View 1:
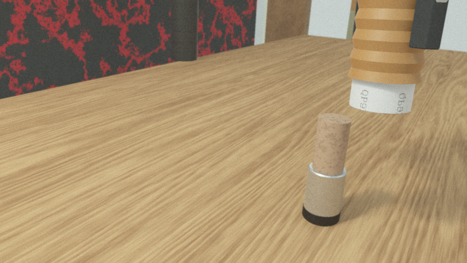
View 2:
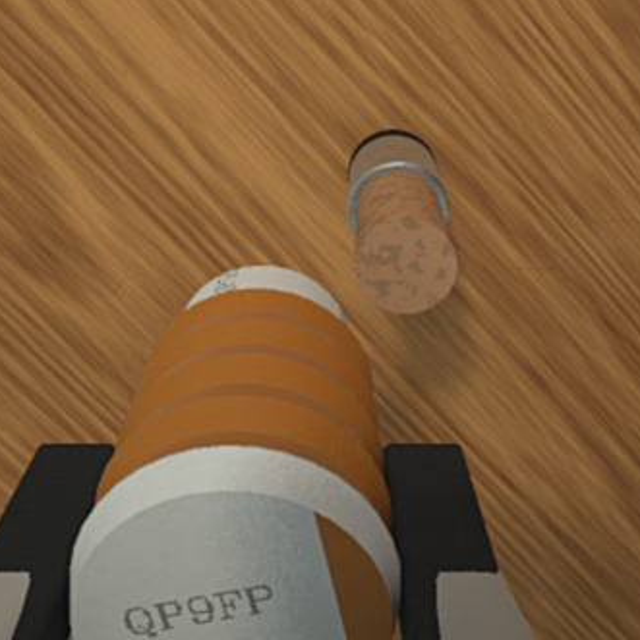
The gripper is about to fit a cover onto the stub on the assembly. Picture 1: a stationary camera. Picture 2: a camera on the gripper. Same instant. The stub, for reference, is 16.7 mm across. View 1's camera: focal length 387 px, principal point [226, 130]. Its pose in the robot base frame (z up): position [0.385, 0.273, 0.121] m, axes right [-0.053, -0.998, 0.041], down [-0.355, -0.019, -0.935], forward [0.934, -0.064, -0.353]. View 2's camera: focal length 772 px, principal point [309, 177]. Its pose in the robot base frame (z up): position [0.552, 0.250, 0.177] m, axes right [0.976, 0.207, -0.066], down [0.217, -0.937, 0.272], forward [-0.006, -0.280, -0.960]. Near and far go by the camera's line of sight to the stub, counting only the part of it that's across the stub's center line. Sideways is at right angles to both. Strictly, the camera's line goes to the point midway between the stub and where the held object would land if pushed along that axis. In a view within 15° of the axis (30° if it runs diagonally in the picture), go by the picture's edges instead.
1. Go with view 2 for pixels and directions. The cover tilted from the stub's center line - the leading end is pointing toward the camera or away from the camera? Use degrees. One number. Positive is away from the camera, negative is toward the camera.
0
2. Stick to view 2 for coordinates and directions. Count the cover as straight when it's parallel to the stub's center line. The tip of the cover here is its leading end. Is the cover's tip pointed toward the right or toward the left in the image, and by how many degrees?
Toward the left, 4°
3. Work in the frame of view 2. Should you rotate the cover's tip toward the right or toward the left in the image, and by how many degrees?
Toward the right, 4°
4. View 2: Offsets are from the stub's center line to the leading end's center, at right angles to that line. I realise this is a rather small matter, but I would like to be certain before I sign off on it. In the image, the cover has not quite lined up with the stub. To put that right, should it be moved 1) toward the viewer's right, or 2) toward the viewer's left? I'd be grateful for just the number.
1
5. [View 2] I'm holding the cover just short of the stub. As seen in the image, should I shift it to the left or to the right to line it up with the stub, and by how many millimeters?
To the right, 21.4 mm
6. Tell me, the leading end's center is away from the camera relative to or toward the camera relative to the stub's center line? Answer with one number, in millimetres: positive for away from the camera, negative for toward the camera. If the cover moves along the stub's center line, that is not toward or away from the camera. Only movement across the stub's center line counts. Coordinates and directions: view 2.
9.4
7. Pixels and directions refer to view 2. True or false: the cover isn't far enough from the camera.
False
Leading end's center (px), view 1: [379, 107]
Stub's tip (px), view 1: [334, 118]
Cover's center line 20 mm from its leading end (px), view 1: [385, 63]
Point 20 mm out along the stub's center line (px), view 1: [340, 80]
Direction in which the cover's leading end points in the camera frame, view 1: [-0.03, 0.96, 0.29]
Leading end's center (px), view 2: [264, 344]
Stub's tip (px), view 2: [405, 267]
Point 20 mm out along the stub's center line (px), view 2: [413, 322]
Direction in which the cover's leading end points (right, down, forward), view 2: [0.00, -0.28, 0.96]
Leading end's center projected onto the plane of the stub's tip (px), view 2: [273, 309]
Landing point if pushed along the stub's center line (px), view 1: [374, 132]
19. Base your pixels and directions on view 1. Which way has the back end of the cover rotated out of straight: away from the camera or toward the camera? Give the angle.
Away from the camera, 3°
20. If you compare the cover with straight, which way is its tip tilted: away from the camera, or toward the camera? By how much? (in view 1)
Toward the camera, 3 degrees
